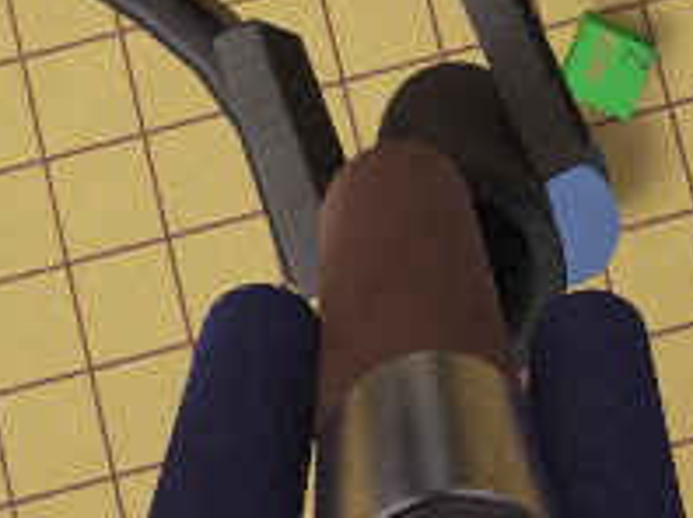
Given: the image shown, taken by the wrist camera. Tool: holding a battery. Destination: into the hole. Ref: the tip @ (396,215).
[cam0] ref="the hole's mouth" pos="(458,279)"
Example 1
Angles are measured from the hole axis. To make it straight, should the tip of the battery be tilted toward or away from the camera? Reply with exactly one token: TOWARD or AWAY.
AWAY

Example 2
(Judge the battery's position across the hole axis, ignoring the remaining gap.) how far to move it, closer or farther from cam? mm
farther, 6.2 mm

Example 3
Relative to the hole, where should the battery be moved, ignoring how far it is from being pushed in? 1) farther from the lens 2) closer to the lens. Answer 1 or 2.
1

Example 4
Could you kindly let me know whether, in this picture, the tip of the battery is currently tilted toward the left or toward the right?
The tip is tilted toward the left.
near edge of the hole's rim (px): (461,196)
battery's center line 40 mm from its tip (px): (432,502)
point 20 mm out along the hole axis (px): (461,382)
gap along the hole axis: 1.5 mm
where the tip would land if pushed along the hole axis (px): (397,209)
